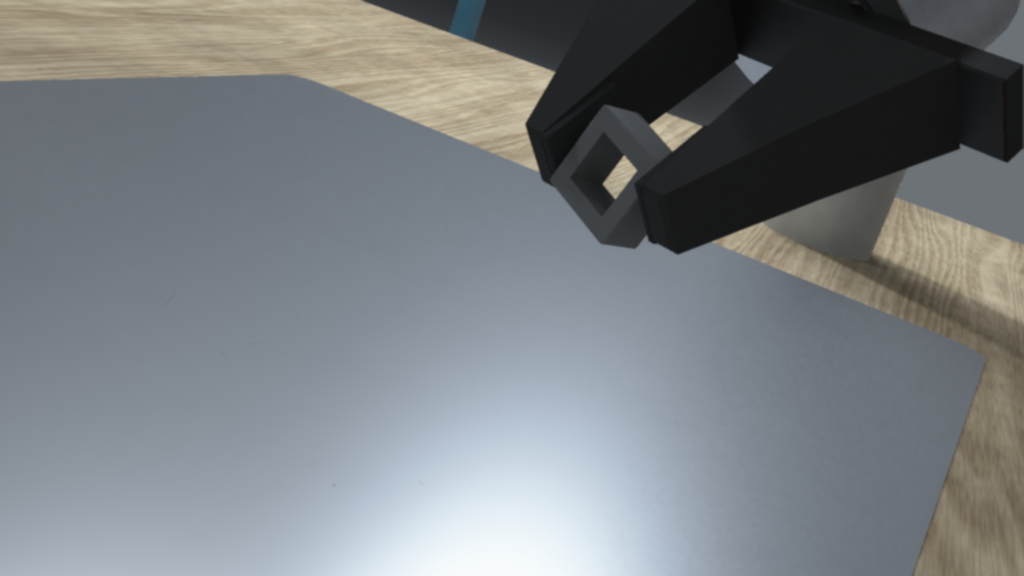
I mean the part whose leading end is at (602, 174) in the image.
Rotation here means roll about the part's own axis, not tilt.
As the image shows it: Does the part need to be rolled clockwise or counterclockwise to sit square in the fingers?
Counterclockwise
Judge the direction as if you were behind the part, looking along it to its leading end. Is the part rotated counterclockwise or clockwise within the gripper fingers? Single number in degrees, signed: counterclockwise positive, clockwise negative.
+19
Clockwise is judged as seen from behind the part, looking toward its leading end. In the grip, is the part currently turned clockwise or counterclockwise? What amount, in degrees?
19° counterclockwise
